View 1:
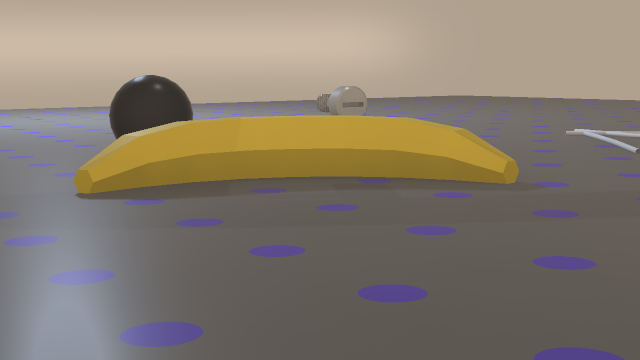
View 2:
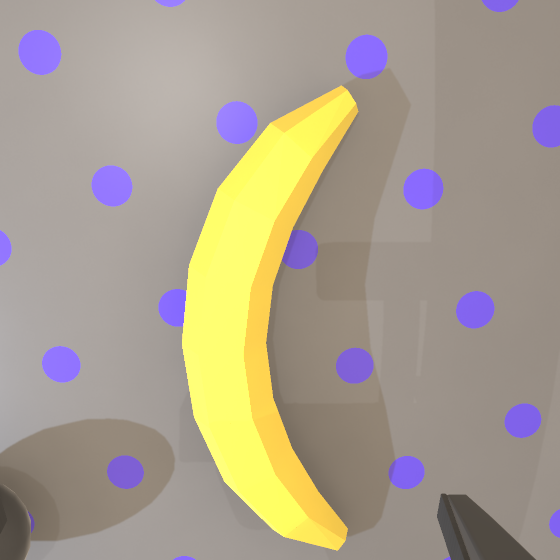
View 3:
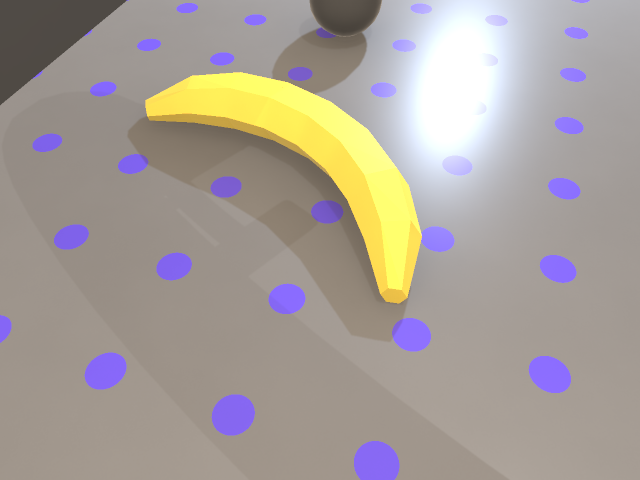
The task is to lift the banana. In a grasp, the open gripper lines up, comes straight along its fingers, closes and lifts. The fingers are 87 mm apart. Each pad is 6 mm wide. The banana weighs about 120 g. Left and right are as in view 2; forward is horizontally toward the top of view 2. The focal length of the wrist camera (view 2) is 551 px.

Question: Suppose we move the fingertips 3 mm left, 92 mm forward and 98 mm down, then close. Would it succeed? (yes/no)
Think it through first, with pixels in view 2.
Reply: Open fingertips: [105, 95] and [358, 95]
Their height above the table: 36 mm
Way in: clear.
Between the pads: nothing. They close 25 mm short of it.
Answer: no

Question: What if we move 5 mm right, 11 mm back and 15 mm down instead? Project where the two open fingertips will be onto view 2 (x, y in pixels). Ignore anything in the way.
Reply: [63, 512] and [439, 509]

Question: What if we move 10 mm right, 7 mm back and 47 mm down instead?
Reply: [118, 432] and [422, 430]
